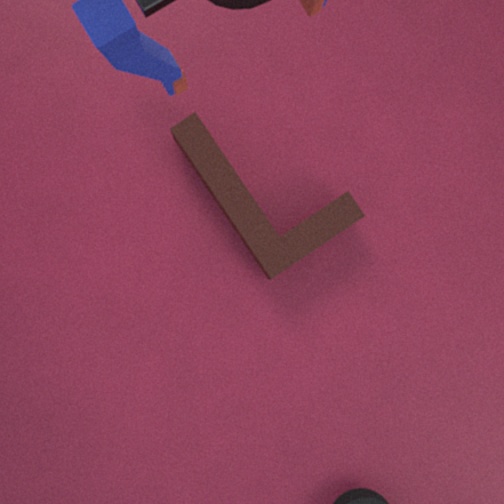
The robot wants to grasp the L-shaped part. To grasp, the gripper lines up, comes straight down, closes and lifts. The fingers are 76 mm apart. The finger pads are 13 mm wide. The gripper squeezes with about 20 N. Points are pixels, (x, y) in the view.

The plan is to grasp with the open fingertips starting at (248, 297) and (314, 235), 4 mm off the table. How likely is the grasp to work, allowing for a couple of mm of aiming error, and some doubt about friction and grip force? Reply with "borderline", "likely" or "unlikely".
unlikely
